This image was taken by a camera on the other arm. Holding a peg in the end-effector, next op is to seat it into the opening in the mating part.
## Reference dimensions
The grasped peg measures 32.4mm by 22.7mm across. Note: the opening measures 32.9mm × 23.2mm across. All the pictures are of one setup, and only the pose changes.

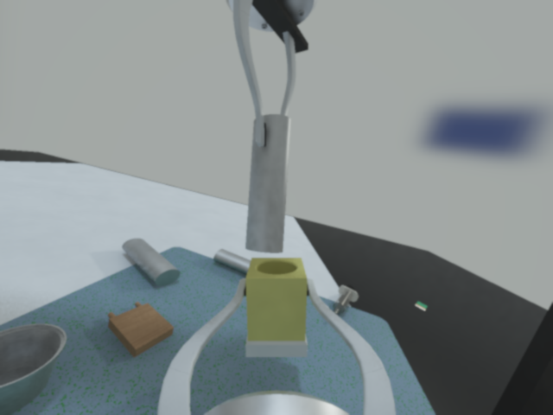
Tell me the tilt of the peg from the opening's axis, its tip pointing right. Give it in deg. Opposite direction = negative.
-4

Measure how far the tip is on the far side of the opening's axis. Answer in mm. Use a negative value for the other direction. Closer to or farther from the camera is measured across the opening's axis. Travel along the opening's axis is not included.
0.5

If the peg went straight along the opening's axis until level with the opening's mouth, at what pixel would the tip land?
(263,266)

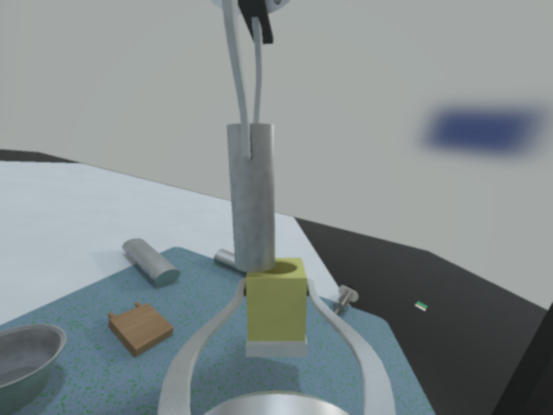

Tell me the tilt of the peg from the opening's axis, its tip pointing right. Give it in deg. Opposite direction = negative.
1

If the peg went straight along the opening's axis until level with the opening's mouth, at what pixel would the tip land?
(255,267)

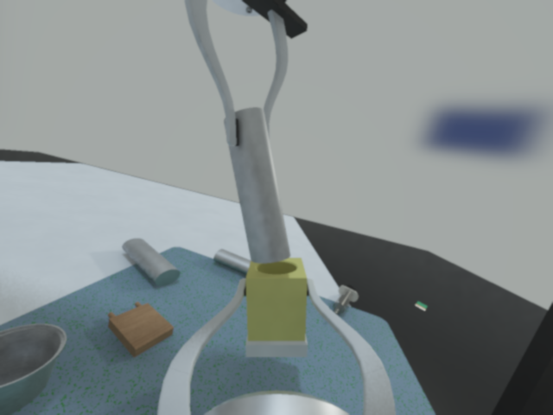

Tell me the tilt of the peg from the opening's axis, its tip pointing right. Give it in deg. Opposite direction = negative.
11

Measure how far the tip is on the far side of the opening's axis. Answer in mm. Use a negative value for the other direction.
-10.6

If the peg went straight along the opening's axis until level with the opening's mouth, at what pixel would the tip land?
(270,273)

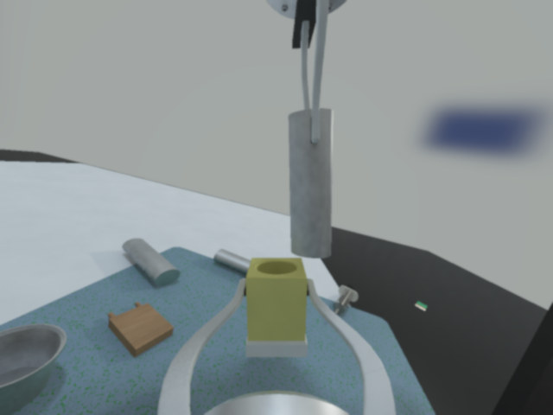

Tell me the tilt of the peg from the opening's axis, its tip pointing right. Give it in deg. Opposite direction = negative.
2

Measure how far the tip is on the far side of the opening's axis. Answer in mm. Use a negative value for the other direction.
2.9

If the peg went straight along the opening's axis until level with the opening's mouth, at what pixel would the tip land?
(309,266)
